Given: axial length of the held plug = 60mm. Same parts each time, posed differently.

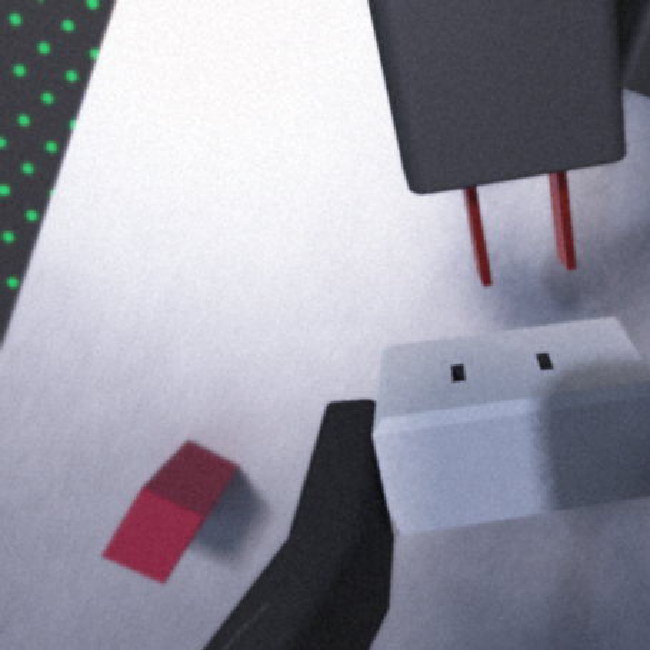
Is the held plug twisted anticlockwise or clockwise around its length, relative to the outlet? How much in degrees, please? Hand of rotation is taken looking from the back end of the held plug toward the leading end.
3.9° anticlockwise
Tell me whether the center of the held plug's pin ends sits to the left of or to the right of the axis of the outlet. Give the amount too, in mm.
5.2 mm right
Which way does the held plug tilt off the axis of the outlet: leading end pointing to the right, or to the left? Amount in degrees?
2.3° right
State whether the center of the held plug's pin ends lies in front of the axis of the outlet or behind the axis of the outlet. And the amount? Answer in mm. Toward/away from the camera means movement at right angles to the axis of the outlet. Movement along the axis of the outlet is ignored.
9.0 mm behind

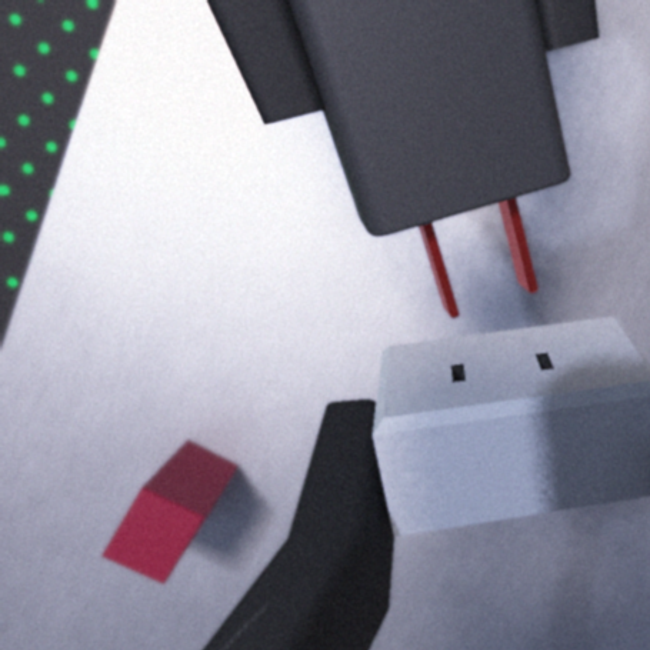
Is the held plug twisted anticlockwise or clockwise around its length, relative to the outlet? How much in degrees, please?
9.6° anticlockwise
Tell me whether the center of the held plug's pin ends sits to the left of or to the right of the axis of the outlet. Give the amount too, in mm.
0.4 mm left
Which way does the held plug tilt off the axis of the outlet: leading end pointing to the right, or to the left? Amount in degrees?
8.0° right
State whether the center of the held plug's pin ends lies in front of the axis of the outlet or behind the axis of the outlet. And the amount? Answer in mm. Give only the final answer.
11.5 mm behind

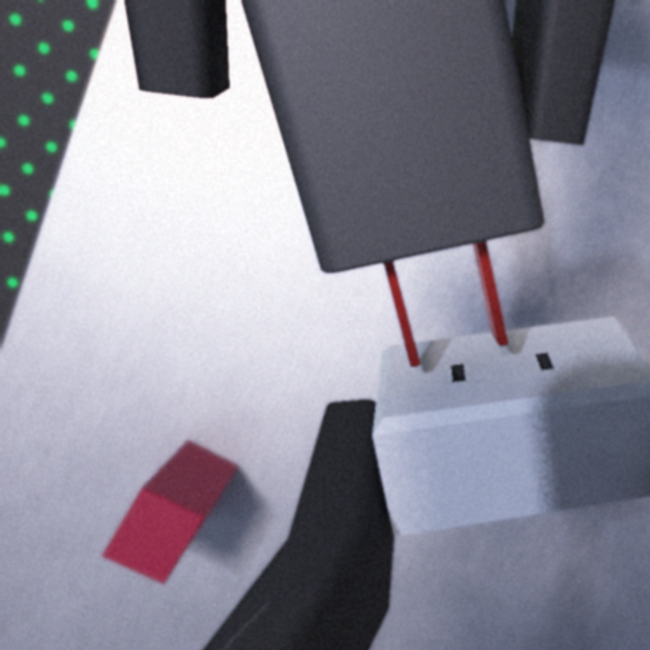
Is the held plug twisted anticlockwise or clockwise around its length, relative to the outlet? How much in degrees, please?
4.4° anticlockwise
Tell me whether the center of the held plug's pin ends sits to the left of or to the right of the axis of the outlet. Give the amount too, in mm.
5.9 mm left
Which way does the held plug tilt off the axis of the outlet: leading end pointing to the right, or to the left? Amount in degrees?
5.0° right

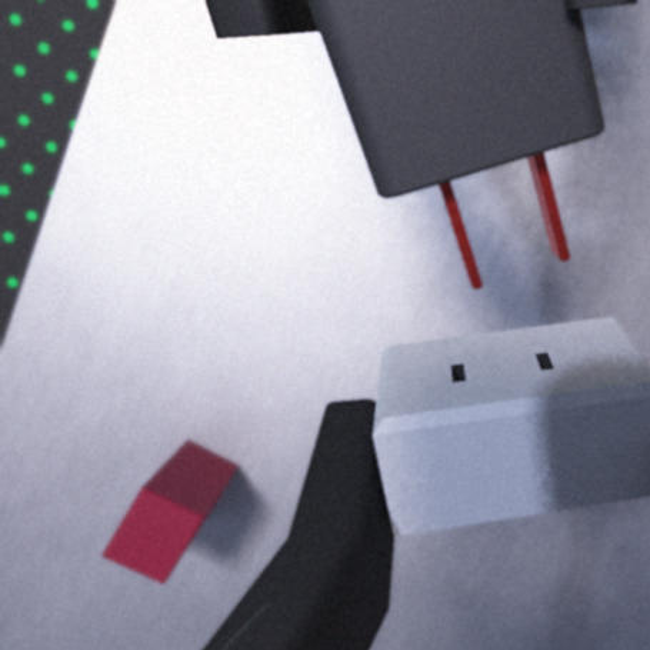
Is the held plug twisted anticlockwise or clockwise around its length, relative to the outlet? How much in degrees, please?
3.4° anticlockwise
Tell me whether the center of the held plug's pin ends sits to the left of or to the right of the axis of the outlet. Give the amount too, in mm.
4.0 mm right
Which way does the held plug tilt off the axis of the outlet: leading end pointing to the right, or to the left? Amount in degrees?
9.8° right
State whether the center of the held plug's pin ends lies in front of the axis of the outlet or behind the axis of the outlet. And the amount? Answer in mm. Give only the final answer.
2.3 mm behind

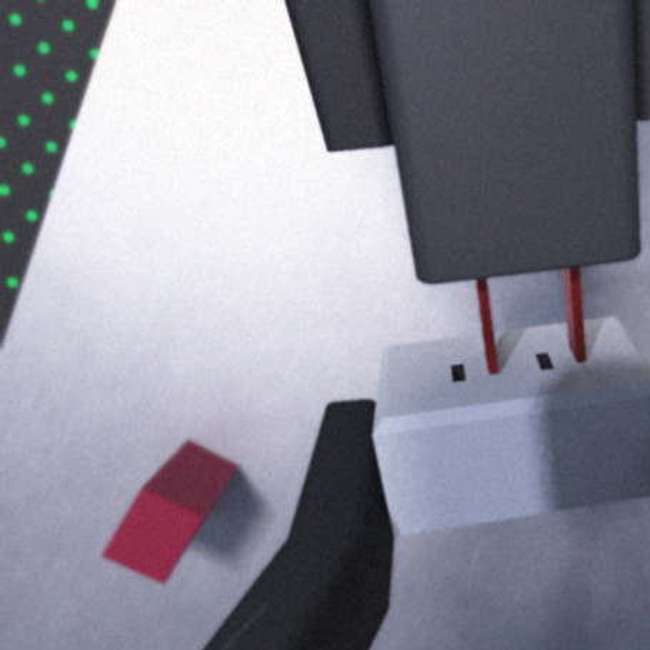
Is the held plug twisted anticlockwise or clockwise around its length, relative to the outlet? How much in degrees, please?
0.0°
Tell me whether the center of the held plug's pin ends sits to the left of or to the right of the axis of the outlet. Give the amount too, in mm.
5.0 mm right
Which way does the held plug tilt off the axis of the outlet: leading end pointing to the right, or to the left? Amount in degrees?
0.0°
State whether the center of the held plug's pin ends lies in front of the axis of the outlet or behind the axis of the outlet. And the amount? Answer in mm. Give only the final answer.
0.4 mm behind

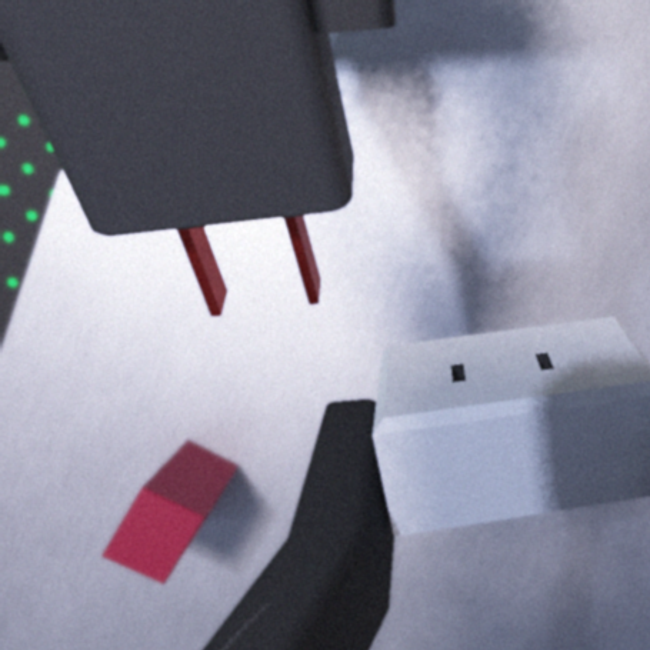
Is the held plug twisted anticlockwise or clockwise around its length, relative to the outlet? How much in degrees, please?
0.0°
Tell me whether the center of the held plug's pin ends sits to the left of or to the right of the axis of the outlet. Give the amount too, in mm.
30.0 mm left

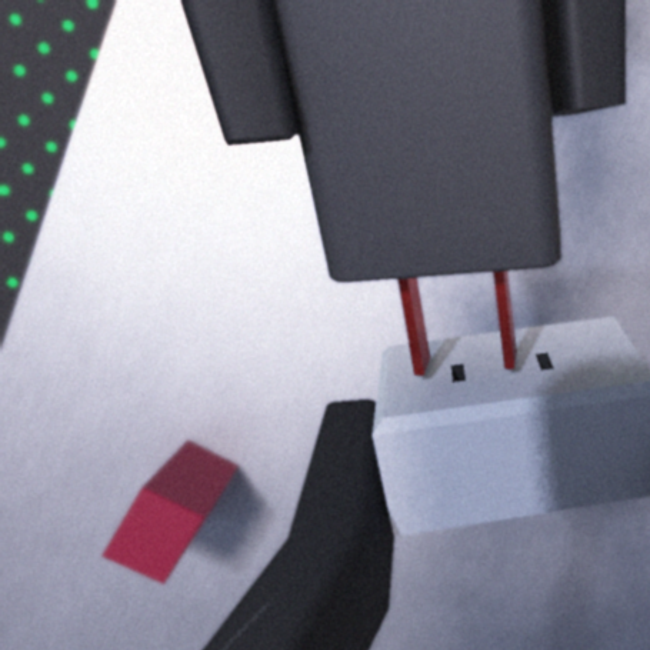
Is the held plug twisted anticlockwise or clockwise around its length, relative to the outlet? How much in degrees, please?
9.2° clockwise
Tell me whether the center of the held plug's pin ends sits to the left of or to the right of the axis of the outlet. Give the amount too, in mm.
4.9 mm left
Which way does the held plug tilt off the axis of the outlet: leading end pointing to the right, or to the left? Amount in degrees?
0.0°
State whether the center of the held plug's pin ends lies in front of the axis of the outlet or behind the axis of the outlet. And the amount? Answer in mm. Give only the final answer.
1.3 mm in front

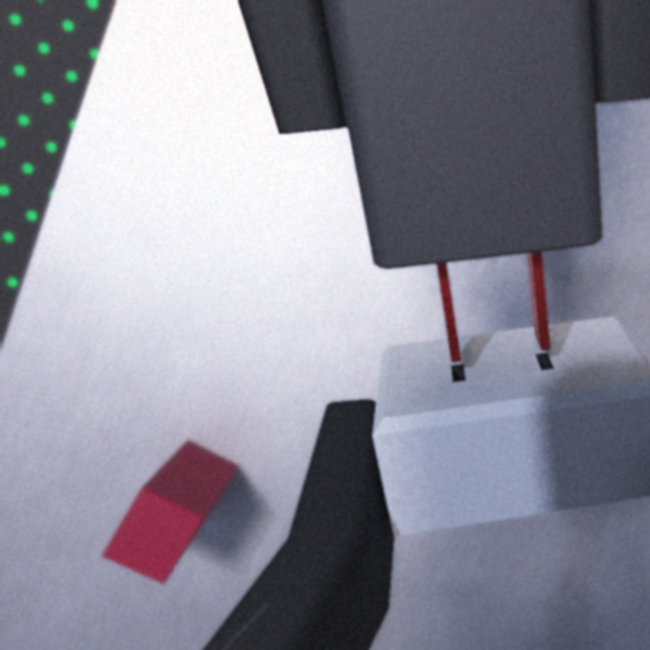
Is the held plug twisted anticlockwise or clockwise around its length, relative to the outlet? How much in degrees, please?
0.0°
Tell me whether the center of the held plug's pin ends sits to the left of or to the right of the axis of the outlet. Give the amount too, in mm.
0.0 mm
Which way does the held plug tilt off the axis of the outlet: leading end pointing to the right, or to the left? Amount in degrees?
0.0°
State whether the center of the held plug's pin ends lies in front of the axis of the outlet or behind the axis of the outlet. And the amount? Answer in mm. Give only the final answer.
0.0 mm
